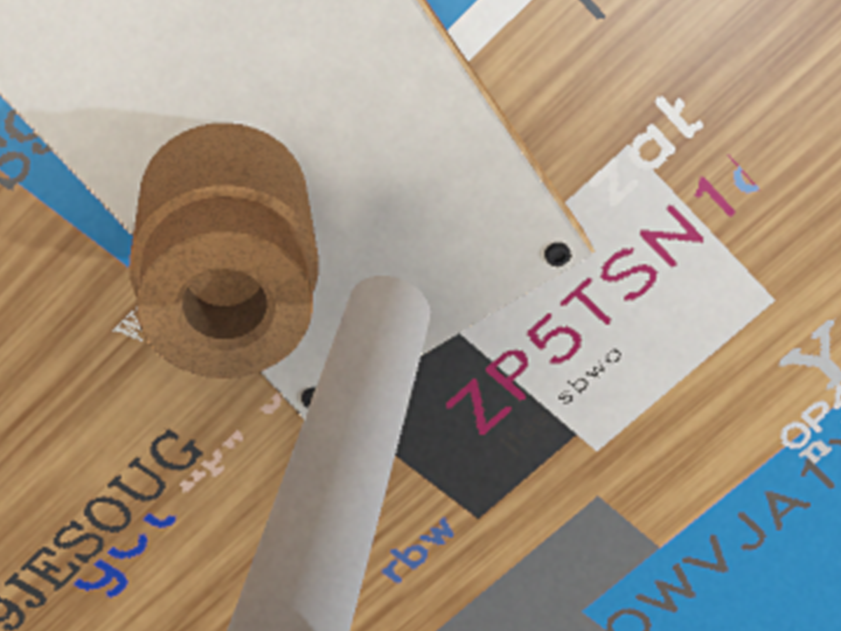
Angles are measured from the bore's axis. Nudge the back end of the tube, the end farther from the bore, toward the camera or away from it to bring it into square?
Toward the camera

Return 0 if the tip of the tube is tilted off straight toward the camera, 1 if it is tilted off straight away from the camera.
0

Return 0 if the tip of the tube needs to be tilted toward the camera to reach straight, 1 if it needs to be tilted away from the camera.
1

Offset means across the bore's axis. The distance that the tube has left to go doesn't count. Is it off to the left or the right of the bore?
right

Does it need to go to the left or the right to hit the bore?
left

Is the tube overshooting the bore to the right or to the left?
right

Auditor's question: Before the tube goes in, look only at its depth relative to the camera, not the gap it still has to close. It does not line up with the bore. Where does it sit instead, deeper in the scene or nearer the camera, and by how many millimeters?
Nearer the camera, 2.7 mm

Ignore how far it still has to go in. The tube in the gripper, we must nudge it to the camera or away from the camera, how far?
Away from the camera, 2.7 mm.

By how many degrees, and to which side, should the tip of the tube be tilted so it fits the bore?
20.6° to the left

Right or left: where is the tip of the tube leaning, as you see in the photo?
right

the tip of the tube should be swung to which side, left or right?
left
